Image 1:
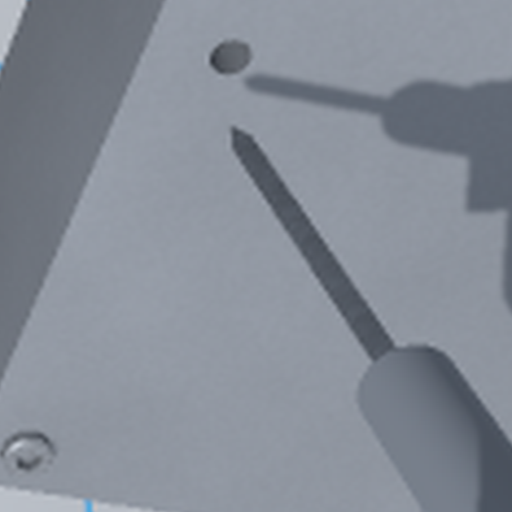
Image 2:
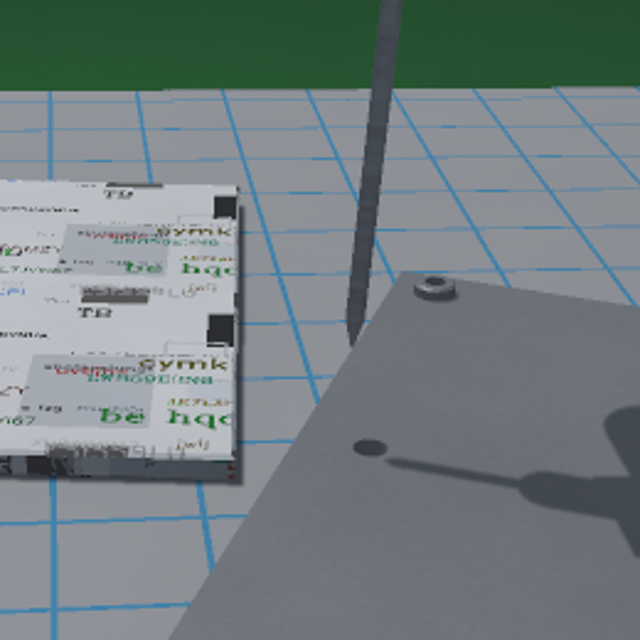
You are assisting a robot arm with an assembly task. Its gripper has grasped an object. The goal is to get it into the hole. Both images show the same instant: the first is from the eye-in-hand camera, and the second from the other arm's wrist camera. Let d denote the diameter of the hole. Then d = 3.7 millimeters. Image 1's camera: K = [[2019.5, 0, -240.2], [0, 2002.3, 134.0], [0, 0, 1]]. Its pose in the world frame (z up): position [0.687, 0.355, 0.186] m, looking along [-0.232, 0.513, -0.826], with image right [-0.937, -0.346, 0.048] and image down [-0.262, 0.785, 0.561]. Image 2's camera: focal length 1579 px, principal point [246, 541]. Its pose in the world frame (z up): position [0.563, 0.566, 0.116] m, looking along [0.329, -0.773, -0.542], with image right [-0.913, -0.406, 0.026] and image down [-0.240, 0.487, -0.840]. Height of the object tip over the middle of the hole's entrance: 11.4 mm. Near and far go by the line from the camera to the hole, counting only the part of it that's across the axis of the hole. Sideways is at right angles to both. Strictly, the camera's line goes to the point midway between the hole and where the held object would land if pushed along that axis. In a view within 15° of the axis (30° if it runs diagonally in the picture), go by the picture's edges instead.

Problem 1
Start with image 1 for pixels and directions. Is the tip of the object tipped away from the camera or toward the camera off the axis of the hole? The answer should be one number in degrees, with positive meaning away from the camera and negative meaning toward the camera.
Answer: 5
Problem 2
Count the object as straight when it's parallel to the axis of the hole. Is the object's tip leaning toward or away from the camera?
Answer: It's leaning away from the camera.
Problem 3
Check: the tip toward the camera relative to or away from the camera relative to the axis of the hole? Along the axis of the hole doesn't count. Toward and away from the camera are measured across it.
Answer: Toward
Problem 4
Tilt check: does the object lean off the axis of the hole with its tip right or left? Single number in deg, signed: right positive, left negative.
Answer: -6
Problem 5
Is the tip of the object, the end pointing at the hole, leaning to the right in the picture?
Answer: No
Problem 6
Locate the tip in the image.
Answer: [232, 128]
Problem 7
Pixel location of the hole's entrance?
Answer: [230, 57]
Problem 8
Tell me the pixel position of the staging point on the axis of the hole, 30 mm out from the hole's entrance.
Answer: [324, 261]
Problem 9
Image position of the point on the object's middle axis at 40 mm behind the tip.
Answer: [411, 394]
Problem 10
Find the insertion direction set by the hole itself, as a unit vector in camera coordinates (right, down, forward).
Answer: [-0.05, -0.56, 0.83]
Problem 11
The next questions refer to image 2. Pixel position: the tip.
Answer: [351, 347]
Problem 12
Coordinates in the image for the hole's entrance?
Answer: [370, 447]
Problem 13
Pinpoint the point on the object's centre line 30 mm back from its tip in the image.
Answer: [387, 40]
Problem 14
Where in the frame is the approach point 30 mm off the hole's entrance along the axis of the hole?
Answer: [392, 171]
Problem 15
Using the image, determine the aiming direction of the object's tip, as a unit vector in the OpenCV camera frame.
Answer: [-0.08, 0.90, 0.44]
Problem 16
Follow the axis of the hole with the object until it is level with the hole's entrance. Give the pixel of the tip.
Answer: [345, 446]
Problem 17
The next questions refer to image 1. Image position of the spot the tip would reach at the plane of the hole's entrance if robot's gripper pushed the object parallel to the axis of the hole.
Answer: [201, 57]
